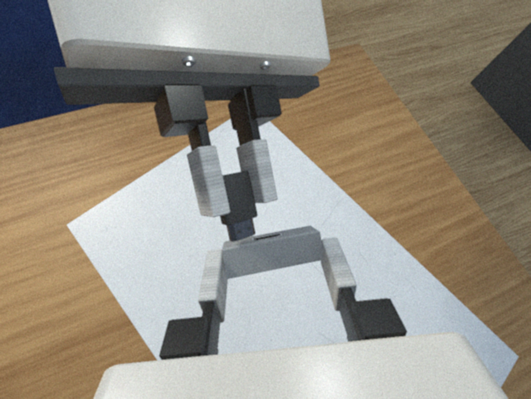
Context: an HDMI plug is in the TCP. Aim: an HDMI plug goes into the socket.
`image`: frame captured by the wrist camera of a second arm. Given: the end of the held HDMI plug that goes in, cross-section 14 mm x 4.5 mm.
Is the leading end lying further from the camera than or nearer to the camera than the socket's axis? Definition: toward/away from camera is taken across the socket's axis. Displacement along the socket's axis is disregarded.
Nearer

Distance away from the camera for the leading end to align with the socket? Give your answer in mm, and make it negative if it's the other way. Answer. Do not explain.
4.5

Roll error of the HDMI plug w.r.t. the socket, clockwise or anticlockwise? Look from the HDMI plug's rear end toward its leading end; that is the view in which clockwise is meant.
Anticlockwise

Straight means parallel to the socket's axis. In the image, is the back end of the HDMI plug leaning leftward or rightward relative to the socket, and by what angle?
Leftward, 2°

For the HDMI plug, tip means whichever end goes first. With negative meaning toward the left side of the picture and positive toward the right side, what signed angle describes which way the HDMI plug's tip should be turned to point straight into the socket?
-2°
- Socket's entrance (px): [267, 237]
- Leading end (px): [243, 237]
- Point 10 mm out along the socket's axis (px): [264, 218]
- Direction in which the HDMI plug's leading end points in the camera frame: [0.19, 0.97, 0.12]
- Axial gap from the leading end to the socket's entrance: 3.1 mm
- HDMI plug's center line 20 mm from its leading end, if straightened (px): [236, 199]
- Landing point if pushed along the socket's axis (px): [244, 243]
